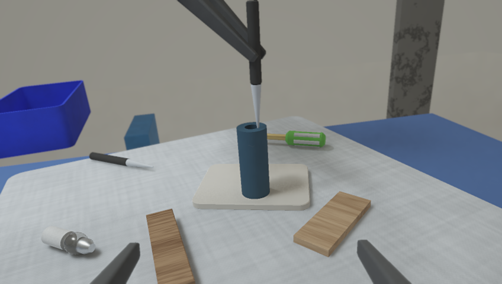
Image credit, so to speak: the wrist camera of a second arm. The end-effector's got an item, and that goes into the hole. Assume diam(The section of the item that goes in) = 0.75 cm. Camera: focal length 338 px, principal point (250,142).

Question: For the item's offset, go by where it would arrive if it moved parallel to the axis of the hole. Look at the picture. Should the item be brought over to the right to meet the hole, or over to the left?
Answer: left
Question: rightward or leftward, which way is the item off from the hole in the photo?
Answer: rightward
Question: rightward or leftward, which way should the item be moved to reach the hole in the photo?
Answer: leftward
